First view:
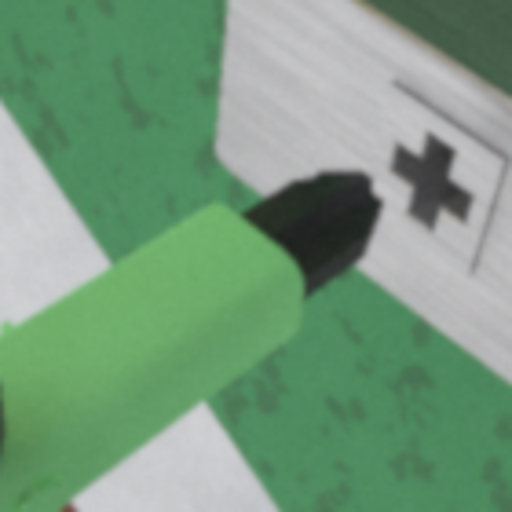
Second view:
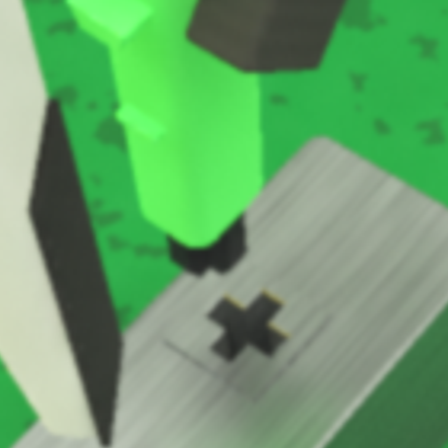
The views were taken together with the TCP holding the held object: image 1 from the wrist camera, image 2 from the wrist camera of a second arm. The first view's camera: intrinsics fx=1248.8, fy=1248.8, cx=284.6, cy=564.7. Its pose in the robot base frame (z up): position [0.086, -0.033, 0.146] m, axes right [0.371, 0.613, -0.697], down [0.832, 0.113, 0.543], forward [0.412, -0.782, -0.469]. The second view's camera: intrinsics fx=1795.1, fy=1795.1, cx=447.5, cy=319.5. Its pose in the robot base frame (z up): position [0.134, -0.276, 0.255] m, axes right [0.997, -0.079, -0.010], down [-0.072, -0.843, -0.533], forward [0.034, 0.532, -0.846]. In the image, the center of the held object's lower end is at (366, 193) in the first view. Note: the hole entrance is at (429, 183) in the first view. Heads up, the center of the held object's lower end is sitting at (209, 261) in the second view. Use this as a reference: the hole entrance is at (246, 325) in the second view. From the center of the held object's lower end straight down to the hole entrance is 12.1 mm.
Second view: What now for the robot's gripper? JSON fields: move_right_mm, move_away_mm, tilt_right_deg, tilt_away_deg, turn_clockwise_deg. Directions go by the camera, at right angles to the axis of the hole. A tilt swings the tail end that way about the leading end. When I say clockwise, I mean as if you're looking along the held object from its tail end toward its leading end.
{"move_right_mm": 3.1, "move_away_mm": -3.4, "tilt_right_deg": -3, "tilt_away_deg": 4, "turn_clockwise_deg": 0}
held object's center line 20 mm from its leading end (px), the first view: (231, 284)
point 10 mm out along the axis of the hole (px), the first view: (372, 219)
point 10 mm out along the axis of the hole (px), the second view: (238, 286)
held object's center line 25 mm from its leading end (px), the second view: (197, 158)
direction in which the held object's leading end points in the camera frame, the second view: [-0.06, 0.48, 0.88]
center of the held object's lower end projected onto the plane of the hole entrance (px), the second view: (220, 309)
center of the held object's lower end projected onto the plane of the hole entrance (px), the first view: (437, 150)

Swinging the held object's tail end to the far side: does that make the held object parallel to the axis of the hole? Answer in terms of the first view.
no
